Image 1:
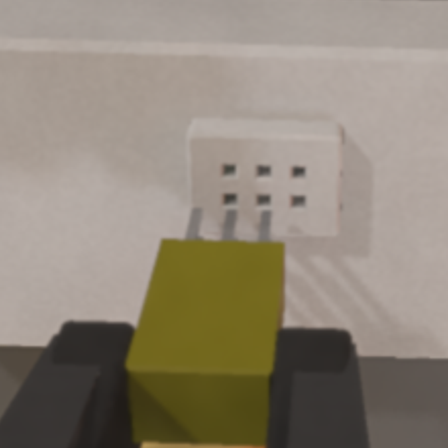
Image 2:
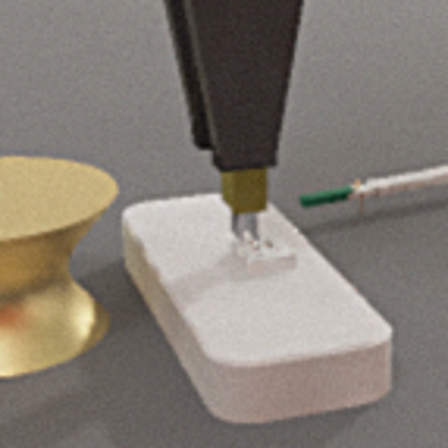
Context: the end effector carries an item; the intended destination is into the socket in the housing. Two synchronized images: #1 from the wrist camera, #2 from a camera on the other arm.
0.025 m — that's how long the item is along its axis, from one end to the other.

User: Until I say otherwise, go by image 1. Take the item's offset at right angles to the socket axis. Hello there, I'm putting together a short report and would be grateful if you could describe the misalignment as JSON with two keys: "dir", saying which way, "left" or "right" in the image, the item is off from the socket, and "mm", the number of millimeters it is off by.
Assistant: {"dir": "left", "mm": 2.5}
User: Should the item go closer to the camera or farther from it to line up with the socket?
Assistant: Closer
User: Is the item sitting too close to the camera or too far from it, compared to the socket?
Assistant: Too far
